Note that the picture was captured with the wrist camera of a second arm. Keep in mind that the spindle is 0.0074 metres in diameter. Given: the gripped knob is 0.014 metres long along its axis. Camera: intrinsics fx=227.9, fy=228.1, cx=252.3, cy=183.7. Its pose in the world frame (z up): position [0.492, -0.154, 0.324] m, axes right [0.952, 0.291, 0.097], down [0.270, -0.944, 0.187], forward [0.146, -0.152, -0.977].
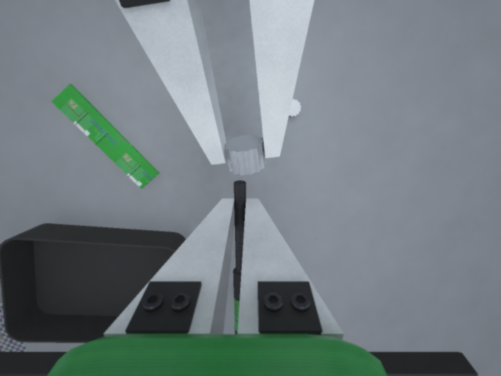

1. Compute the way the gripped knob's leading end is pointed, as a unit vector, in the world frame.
[0.42, -0.83, -0.38]
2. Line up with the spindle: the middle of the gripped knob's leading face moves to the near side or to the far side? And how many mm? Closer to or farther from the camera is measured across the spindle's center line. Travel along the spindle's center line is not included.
Hard to tell from this view: probably between 7.0 mm to the near side and 2.0 mm to the far side. I'd look again from closer, or from another side.
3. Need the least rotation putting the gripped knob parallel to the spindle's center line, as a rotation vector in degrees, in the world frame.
[-17, -4, -9]
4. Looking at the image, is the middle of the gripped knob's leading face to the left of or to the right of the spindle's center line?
right
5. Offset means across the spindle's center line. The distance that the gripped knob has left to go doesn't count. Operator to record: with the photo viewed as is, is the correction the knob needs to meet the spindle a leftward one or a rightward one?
Leftward
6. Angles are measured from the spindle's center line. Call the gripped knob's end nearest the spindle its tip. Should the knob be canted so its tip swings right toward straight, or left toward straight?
Left
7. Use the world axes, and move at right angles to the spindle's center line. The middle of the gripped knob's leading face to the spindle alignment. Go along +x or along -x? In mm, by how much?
-x, 4.3 mm
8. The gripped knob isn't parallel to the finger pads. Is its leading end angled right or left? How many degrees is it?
0°
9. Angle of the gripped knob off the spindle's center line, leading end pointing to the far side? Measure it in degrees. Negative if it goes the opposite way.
18
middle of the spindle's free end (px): [239, 181]
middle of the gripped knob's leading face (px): [247, 165]
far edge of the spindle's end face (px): [239, 180]
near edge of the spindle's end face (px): [239, 183]
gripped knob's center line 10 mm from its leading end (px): [244, 149]
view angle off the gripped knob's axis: 61°
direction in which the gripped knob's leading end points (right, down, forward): [0.12, 0.82, 0.56]
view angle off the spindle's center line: 75°
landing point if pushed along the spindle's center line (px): [247, 181]
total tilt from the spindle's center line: 19°
